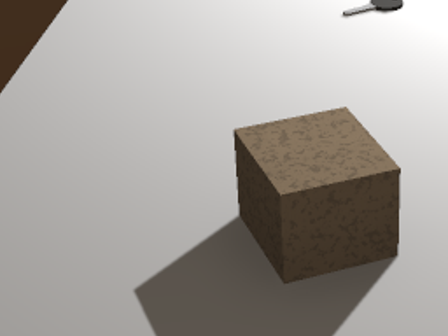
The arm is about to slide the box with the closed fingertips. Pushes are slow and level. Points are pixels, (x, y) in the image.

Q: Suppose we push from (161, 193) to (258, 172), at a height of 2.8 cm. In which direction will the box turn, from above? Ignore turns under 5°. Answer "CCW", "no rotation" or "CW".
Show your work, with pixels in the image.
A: In the image, it goes mostly right.
The center of mass is at (316, 192).
The push's line passes above the center of mass.
Pushing right, above the center of mass, turns it clockwise.
Answer: CW
